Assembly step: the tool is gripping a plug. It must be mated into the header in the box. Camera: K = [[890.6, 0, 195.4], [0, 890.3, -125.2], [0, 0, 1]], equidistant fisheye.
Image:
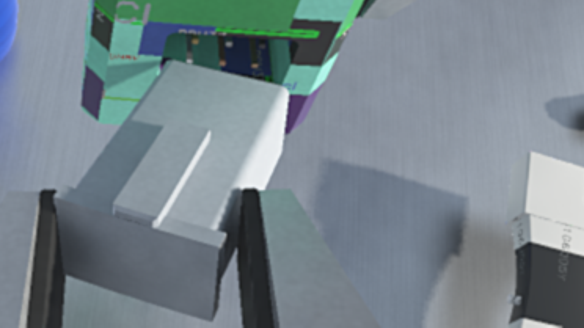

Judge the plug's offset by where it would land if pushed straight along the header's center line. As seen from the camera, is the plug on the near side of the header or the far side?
far
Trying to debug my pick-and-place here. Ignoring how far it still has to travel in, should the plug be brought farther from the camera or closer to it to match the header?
Closer
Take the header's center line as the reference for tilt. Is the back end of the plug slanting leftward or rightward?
It slants leftward.
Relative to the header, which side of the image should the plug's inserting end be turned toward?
Left
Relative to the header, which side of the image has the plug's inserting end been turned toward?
Right
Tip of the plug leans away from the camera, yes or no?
Yes
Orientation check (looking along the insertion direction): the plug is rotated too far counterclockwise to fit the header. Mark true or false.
True
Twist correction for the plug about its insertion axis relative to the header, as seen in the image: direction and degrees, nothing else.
clockwise 10°
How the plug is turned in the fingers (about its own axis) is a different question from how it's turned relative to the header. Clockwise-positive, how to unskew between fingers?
-2°
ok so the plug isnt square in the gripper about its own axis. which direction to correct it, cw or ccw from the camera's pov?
ccw
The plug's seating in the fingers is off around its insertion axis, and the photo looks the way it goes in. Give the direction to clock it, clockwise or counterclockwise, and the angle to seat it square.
counterclockwise, 2°
